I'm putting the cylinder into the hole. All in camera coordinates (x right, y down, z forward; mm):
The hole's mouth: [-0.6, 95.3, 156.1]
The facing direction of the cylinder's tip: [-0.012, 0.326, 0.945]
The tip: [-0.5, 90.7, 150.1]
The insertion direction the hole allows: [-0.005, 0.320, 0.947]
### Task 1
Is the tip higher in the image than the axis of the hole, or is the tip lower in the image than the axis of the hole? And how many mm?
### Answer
higher, 2 mm

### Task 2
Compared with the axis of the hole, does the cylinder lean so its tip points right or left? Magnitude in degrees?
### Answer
0°

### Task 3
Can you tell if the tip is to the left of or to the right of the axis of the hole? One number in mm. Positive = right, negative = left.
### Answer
0

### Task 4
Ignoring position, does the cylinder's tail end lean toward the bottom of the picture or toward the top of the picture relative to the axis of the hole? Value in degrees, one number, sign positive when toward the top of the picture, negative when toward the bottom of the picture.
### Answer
0
